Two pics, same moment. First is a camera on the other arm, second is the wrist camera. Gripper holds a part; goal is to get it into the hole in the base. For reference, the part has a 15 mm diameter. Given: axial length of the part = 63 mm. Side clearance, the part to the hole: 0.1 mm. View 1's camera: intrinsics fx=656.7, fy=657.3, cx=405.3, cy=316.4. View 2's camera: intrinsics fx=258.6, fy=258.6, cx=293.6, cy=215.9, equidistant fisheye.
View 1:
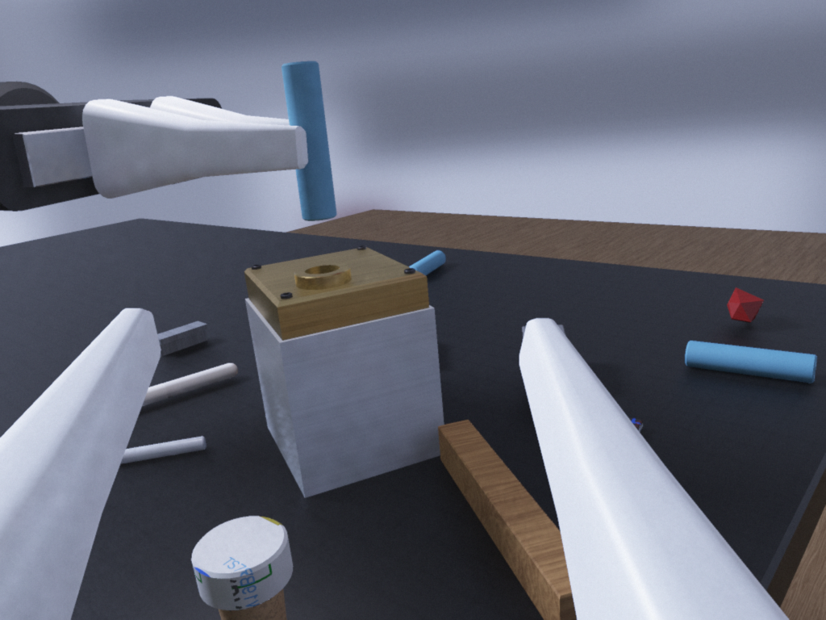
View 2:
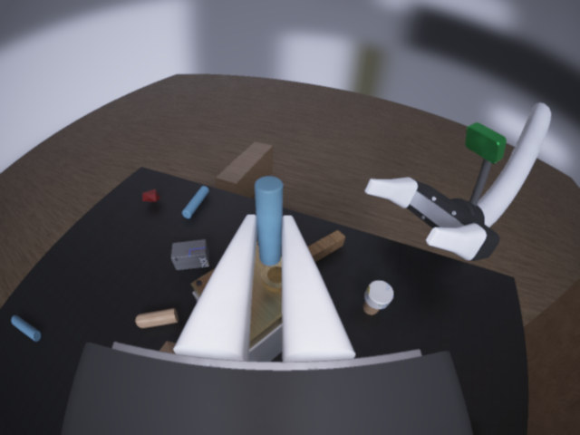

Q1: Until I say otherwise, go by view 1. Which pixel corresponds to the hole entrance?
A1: (322, 269)
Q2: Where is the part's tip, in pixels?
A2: (319, 218)
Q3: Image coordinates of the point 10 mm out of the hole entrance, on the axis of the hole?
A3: (319, 246)
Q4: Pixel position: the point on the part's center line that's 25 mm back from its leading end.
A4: (312, 158)
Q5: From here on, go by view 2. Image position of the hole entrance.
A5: (277, 274)
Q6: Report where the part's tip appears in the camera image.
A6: (270, 257)
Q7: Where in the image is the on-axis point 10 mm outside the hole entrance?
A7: (277, 266)
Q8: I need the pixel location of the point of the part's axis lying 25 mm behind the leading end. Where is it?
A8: (269, 233)
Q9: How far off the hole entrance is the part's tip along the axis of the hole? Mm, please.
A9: 21 mm
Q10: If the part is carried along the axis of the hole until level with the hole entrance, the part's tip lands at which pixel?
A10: (270, 275)
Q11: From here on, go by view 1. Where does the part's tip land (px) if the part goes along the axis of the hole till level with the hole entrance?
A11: (326, 266)
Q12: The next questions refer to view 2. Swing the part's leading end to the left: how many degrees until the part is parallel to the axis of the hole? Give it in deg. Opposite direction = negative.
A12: 1
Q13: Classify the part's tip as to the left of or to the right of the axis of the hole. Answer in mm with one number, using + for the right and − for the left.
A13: -5
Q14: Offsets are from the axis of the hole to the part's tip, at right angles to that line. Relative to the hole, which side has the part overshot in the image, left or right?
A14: Left
